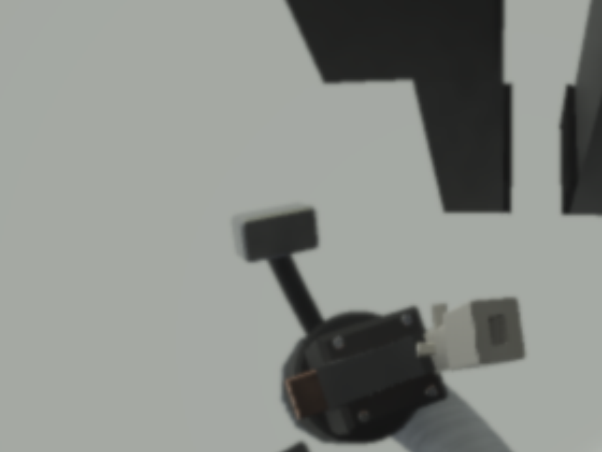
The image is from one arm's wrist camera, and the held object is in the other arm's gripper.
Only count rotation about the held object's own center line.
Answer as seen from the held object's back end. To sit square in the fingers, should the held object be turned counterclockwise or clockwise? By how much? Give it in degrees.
Clockwise, 12°
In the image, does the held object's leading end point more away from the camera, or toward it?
Toward
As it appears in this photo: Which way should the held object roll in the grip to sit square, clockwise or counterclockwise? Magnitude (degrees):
Counterclockwise, 12°
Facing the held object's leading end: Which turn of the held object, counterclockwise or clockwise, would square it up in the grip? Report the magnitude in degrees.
Counterclockwise, 12°
